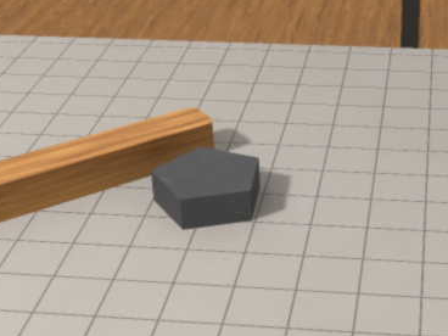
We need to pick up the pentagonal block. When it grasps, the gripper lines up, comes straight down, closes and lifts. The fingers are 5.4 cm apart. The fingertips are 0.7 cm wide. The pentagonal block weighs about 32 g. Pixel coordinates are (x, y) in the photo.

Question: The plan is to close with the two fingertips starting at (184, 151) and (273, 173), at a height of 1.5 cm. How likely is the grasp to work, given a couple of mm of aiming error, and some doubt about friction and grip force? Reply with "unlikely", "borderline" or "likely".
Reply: borderline
